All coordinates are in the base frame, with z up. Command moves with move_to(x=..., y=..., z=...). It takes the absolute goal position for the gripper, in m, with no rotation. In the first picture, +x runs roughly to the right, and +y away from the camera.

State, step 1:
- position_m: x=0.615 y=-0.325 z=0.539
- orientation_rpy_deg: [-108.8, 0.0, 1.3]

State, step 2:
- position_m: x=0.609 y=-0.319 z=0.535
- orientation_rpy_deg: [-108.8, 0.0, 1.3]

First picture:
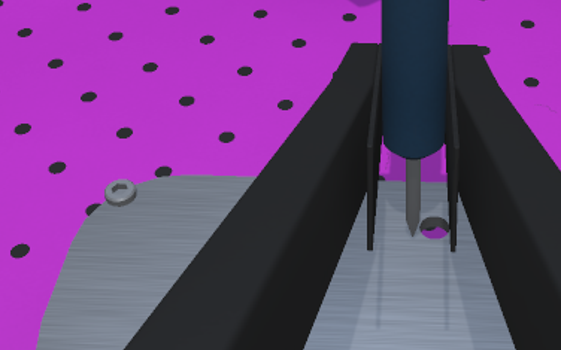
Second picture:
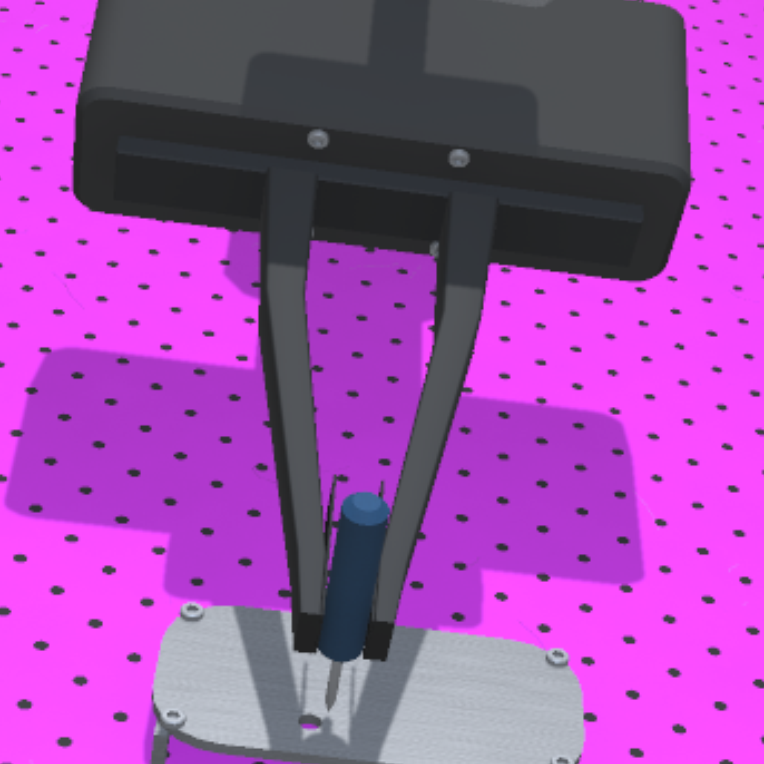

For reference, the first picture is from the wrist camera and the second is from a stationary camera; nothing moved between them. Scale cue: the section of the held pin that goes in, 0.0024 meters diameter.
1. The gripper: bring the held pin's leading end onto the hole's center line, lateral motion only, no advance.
move_to(x=0.613, y=-0.316, z=0.535)

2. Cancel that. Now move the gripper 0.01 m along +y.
move_to(x=0.609, y=-0.309, z=0.535)

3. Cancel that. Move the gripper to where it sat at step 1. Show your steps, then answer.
Now at x=0.609 y=-0.319 z=0.535
Move by x=0.006 y=-0.006 z=0.004
x: 0.609 + 0.006 = 0.615
y: -0.319 - 0.006 = -0.325
z: 0.535 + 0.004 = 0.539
=> move_to(x=0.615, y=-0.325, z=0.539)
